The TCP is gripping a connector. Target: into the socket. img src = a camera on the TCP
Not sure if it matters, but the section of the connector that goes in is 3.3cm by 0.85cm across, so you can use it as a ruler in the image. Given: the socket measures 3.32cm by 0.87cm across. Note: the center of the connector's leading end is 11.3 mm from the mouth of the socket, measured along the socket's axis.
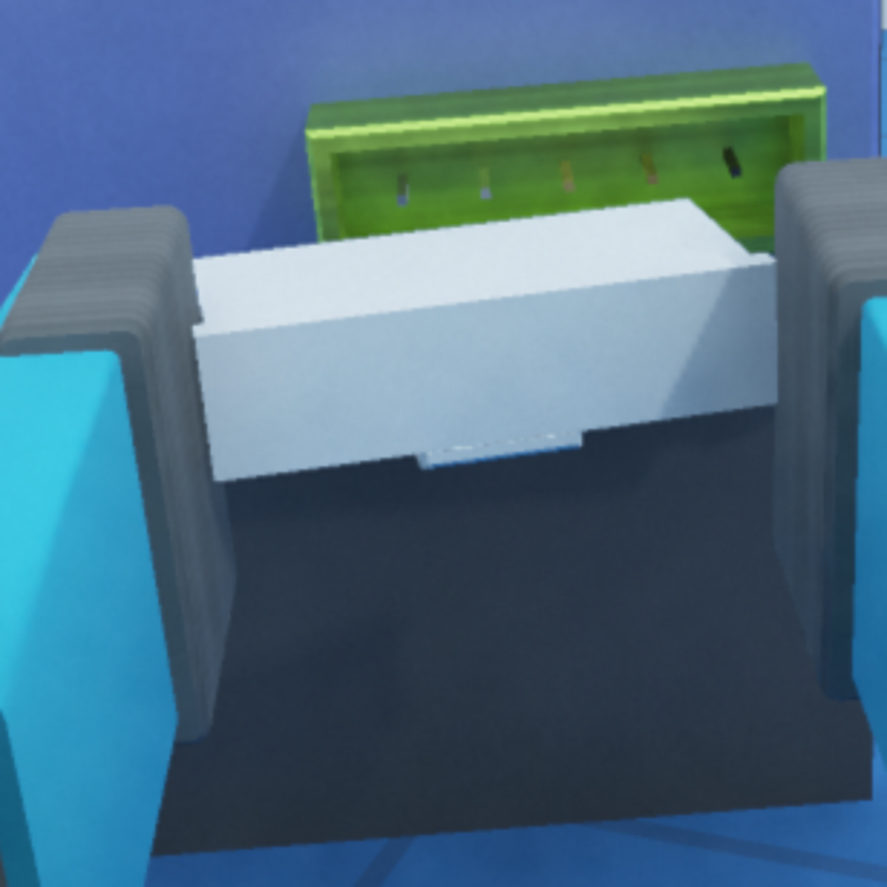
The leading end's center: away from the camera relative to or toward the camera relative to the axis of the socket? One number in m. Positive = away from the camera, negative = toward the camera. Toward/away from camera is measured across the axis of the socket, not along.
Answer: +0.0020
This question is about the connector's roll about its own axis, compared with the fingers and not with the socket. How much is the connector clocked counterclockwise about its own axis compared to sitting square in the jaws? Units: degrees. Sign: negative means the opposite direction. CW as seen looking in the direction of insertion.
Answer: 0
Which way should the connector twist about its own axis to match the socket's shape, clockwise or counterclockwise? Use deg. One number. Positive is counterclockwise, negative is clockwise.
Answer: +1
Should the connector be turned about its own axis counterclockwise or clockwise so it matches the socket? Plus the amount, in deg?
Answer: 1° counterclockwise
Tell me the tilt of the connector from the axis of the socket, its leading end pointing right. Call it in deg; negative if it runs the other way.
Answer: -10
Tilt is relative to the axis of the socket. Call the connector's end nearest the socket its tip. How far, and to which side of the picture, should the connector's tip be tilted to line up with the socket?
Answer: 10° to the right
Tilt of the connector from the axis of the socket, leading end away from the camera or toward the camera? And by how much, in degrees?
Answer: 2° away
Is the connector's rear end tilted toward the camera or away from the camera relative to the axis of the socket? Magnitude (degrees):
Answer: 2° toward
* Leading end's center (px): (448, 289)
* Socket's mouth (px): (570, 193)
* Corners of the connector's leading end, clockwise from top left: (191, 258), (686, 198), (689, 319), (207, 382)
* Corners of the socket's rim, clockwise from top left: (329, 153), (804, 113), (804, 232), (343, 270)
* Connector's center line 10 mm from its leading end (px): (476, 337)
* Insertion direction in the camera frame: [-0.02, -0.46, 0.89]
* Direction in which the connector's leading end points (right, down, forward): [-0.20, -0.40, 0.90]
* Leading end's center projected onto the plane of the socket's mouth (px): (447, 233)
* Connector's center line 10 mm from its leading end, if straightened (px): (449, 346)
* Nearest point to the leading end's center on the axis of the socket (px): (580, 246)
